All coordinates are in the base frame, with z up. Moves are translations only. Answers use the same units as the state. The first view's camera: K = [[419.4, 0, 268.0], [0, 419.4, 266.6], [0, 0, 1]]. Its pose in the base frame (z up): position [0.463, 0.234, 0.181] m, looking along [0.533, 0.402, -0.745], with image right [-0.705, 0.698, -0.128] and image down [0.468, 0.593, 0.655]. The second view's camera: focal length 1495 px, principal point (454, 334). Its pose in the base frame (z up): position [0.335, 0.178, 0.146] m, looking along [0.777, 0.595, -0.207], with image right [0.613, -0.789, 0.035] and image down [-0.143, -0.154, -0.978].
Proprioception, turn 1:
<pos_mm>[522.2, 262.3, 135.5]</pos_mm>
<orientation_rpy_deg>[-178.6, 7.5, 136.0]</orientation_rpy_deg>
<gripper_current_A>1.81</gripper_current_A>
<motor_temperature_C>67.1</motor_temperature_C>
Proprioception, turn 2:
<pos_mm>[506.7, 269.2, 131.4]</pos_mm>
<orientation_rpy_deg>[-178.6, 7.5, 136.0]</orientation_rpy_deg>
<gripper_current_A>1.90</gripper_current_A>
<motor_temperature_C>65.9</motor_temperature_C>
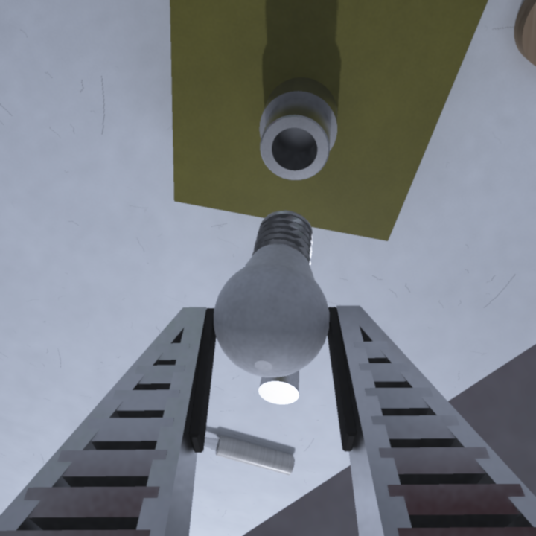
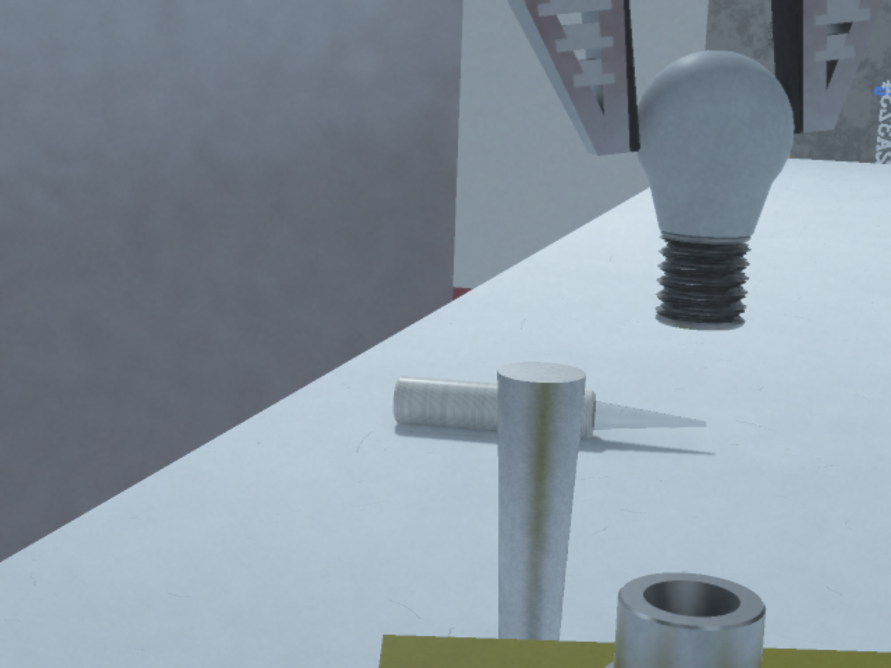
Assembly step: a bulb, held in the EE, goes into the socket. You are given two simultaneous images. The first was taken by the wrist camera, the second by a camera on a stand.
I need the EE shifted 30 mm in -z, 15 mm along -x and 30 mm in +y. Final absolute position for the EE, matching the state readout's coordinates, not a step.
[491.7, 299.2, 101.4]
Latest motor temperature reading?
65.9 C
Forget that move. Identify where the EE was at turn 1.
[522.2, 262.3, 135.5]
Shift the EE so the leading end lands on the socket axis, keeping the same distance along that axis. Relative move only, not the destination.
[0.3, -1.6, 0.0]
